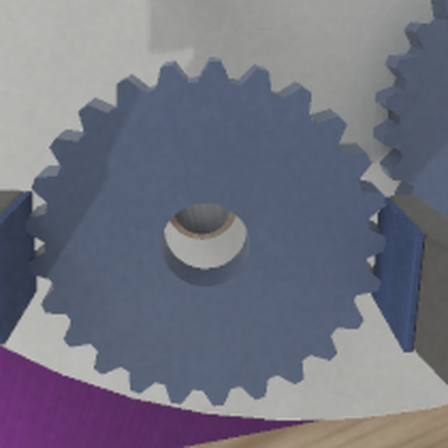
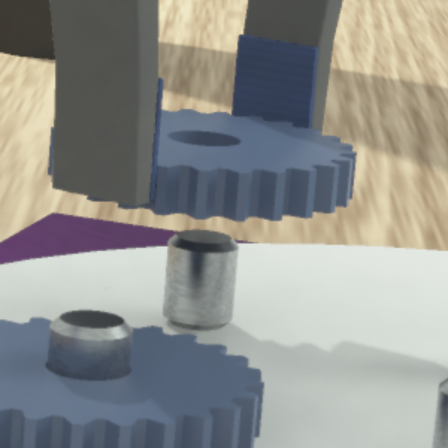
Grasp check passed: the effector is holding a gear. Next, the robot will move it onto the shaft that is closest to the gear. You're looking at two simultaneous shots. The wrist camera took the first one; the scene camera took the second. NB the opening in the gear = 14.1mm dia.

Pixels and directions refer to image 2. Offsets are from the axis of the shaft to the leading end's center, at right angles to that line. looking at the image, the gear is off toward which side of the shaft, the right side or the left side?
the left side
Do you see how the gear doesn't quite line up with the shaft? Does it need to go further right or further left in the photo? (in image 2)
It needs to go further right.
